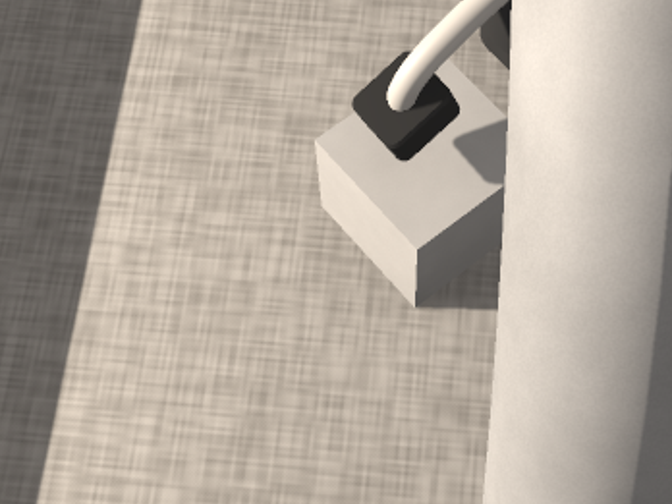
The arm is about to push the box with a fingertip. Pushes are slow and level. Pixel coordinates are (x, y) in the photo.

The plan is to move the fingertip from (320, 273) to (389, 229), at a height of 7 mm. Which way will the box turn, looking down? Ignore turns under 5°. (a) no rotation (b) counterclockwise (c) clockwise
a
